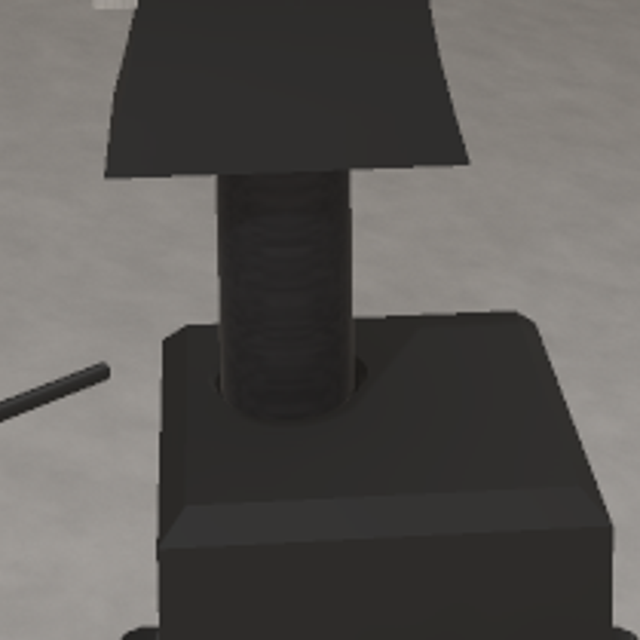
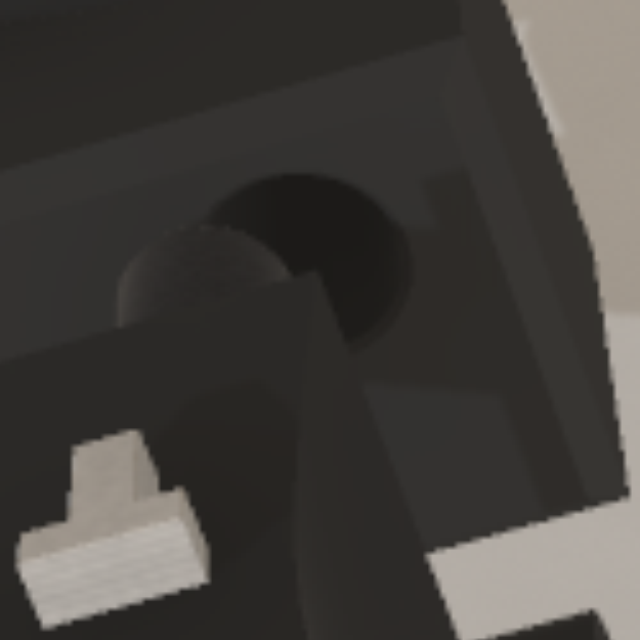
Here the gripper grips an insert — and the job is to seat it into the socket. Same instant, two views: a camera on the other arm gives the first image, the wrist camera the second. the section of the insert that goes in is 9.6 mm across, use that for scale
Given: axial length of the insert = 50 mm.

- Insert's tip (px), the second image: (206, 301)
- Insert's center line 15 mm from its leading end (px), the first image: (283, 193)
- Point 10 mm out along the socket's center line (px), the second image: (301, 380)
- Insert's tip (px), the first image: (287, 392)
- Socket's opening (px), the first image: (288, 374)
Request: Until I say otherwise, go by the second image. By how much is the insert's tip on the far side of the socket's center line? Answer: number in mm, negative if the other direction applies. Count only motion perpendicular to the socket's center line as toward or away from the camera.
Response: 1
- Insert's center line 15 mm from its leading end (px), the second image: (203, 474)
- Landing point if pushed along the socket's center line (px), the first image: (287, 403)
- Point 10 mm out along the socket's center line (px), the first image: (285, 246)
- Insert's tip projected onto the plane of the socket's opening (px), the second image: (207, 292)
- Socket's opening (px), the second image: (299, 269)
